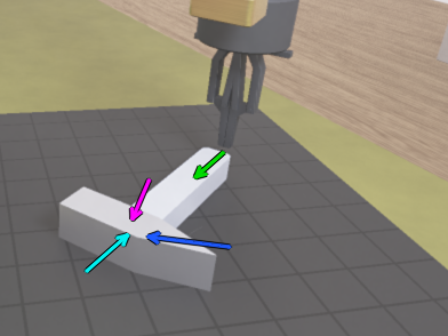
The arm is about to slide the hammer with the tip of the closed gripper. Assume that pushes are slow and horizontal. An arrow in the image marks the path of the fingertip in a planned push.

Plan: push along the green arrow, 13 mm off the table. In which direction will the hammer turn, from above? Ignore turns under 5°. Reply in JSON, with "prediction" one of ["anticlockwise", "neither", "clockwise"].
{"prediction": "neither"}
